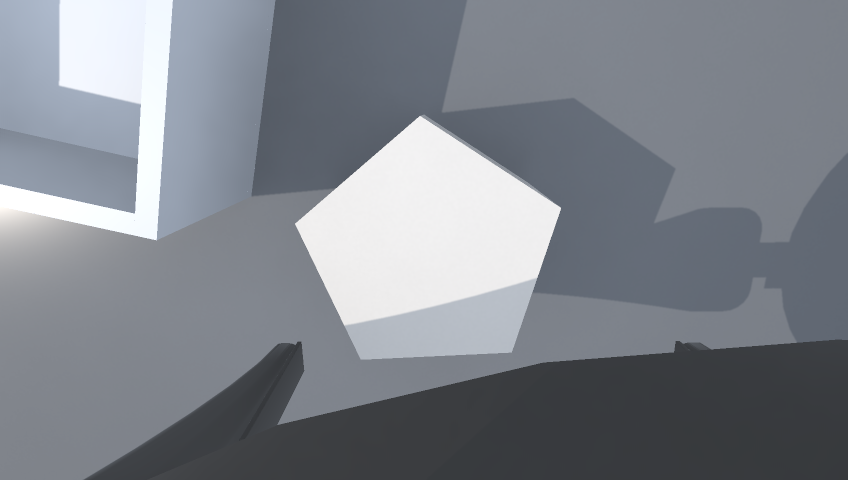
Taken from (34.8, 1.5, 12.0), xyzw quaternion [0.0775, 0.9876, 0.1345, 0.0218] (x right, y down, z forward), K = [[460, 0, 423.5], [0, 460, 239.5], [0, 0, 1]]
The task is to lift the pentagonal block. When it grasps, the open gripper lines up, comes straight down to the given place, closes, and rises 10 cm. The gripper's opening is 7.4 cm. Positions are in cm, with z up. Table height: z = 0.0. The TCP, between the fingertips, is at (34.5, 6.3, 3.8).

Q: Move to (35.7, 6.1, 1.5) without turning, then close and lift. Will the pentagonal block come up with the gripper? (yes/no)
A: yes

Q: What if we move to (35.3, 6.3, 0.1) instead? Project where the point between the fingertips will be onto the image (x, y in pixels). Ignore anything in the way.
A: (443, 292)

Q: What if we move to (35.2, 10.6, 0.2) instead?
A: (468, 425)

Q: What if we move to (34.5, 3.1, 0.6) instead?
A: (456, 177)

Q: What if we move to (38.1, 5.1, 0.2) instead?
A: (336, 268)

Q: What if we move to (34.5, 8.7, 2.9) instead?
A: (495, 429)
